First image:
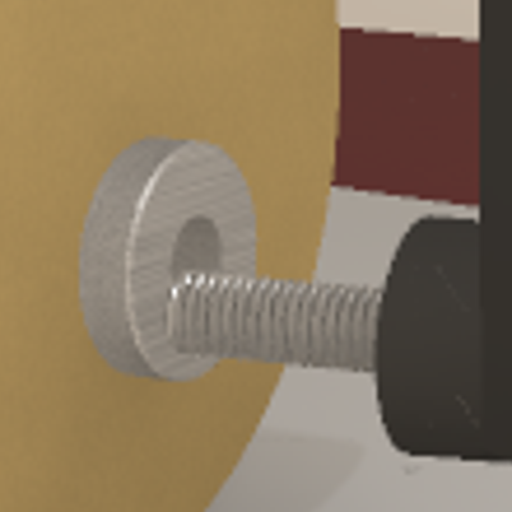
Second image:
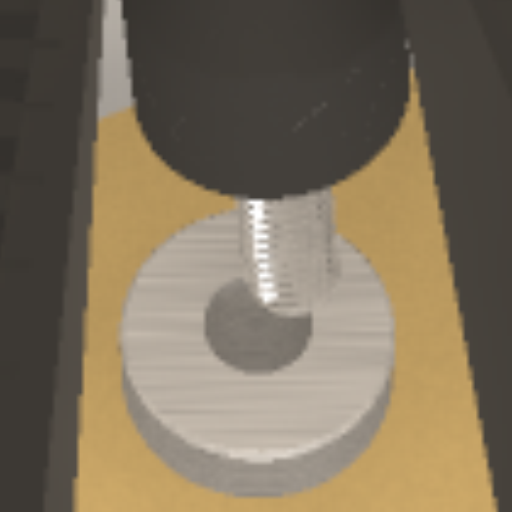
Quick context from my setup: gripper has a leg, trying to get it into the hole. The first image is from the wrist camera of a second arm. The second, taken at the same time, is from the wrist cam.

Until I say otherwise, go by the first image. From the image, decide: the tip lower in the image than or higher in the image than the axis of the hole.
lower
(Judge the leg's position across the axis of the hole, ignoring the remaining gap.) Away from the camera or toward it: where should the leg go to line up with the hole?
Away from it
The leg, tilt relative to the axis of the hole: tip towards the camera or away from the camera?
towards
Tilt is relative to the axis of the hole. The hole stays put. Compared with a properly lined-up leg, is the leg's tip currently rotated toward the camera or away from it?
The tip is rotated 5.0° toward the camera.
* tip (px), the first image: (184, 311)
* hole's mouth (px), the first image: (196, 262)
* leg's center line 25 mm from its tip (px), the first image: (434, 336)
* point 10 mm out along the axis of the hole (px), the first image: (289, 273)
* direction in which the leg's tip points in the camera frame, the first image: [-0.93, -0.09, 0.36]
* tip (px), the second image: (292, 275)
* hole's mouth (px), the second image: (257, 323)
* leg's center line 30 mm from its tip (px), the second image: (265, 24)
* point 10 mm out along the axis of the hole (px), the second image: (259, 244)
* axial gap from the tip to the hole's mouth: 0 mm
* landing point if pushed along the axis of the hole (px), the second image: (292, 279)
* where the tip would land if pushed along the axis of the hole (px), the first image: (180, 311)
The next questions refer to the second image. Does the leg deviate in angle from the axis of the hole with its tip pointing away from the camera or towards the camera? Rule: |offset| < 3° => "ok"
ok
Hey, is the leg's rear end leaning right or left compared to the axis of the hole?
left
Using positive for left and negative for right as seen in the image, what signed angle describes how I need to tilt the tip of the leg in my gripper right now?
5.2°
